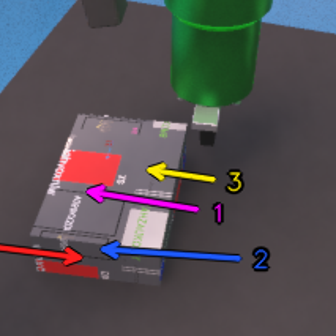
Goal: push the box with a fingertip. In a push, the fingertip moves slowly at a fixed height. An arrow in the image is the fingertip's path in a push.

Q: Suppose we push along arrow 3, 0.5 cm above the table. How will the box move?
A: It slides, and turns counterclockwise by about 20° (seen from above).
